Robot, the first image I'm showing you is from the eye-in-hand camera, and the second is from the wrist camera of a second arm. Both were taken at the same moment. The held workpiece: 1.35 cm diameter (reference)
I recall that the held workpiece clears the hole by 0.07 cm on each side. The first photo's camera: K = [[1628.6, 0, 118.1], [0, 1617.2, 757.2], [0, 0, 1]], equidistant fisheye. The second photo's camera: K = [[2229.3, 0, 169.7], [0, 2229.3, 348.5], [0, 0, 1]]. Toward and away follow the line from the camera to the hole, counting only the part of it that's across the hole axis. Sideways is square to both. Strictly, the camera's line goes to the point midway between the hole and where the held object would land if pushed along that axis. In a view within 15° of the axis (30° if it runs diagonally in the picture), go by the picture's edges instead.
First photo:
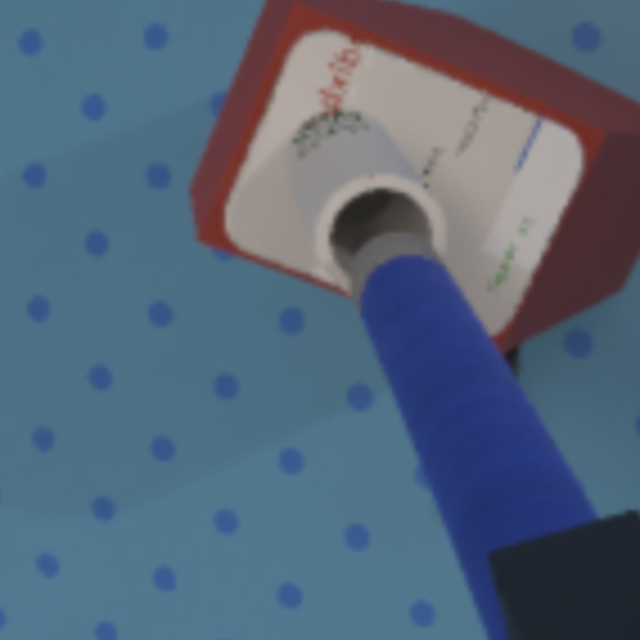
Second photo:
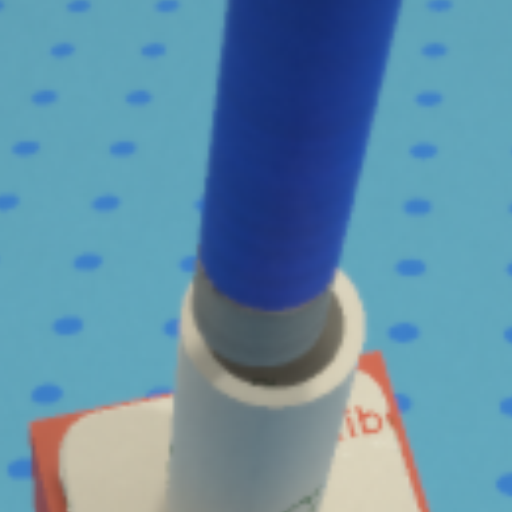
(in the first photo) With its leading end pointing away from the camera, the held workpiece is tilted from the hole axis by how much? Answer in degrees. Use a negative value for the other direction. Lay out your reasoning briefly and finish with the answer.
Leading end at [396, 276]
50 mm back along its center line: [459, 400]
If it were straight, that would be at [462, 409]
The difference has a component of 9.9 px toward the camera
At about 8.17 px/mm, that's 9.9 / 8.17 = 1.2 mm
Its rear end leans asin(1.2 / 50) = 1° that way, so its leading end points away from the camera
=> 1

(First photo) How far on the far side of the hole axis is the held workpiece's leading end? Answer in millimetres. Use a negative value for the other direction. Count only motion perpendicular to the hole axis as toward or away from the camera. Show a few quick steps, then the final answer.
The first photo: leading end at [396, 276], hole at [381, 237]
The second photo: leading end at [258, 310], hole at [272, 322]
Let g be the gap along the axis, d the offset away from the first photo's camera, and s the offset to the right in the first photo
s ≈ -0.7 mm
In the first photo it looks 5.7 mm out along the axis: 0.31 g + 0.95 d = 5.7
In the second photo it looks 0.9 mm out along the axis: 0.44 g - 0.86 d - 0.27 s = 0.9
Solving: g = 8.1 mm, d = 3.3 mm
=> 3.3

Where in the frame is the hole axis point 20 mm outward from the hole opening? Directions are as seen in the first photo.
[402, 279]

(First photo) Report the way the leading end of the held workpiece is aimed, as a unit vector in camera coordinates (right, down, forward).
[0.01, -0.55, 0.84]

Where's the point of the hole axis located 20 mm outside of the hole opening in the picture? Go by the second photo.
[288, 230]

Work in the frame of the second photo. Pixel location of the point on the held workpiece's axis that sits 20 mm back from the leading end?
[276, 209]

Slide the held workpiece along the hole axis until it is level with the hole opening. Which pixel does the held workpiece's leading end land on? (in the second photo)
[252, 345]

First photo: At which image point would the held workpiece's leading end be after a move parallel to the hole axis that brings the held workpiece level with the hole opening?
[387, 259]
